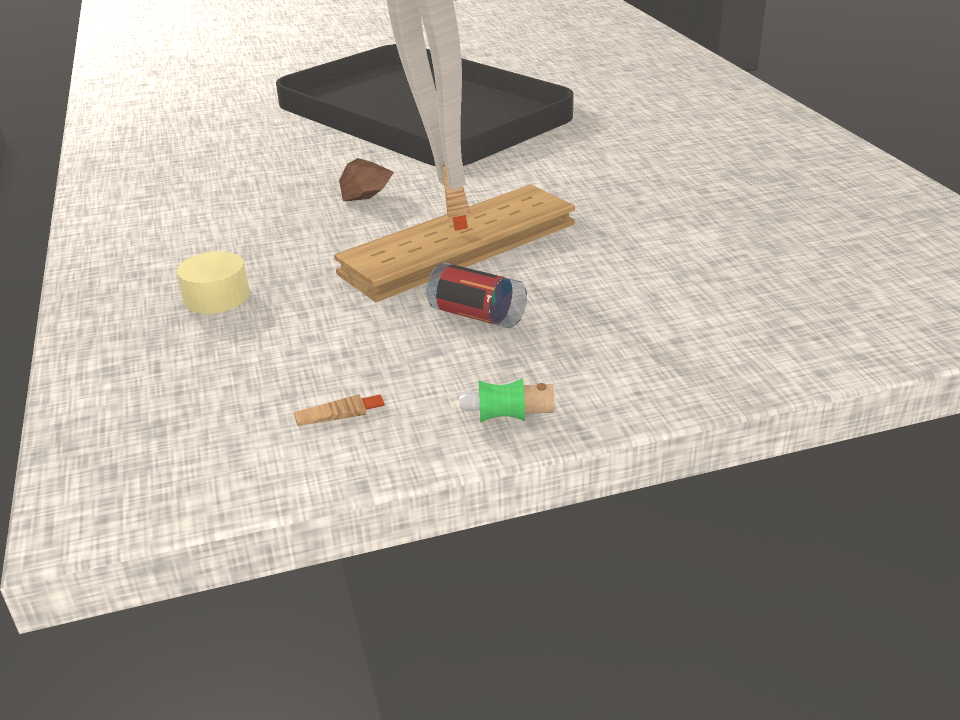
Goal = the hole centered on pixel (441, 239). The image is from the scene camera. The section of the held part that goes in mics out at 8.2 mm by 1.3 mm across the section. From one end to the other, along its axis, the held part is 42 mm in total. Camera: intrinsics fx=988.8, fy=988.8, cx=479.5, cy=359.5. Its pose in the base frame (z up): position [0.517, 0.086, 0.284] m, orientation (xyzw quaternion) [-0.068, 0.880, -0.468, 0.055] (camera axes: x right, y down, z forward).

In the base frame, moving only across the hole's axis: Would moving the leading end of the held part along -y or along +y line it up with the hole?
+y
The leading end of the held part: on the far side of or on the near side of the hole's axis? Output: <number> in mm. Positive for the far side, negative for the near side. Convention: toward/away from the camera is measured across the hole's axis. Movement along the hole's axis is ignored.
6.3
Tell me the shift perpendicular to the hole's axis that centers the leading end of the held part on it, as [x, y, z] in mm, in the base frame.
[10.7, 8.9, 0.0]
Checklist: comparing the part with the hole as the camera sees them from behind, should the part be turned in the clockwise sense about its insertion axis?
No
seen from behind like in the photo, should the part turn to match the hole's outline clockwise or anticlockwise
anticlockwise
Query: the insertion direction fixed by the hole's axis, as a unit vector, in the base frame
[0.00, 0.00, -1.00]
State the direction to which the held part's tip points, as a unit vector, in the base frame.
[-0.11, -0.03, -0.99]
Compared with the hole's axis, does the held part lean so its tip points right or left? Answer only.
Right
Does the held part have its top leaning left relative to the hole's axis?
Yes
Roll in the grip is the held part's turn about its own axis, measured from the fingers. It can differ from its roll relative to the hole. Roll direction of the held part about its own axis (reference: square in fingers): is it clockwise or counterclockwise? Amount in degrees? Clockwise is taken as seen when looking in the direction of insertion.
Unclear from this view: somewhere between 44° clockwise and 9° clockwise. I'd look again from closer, or from another side.
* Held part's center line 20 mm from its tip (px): x=456, y=199
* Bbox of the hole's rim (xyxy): [433, 236, 448, 242]
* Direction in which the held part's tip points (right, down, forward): [0.14, 0.81, 0.56]
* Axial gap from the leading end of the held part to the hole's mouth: 3.1 mm
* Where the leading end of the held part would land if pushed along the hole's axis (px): x=461, y=233
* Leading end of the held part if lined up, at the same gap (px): x=441, y=235
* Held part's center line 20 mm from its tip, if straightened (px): x=459, y=198
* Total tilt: 6°
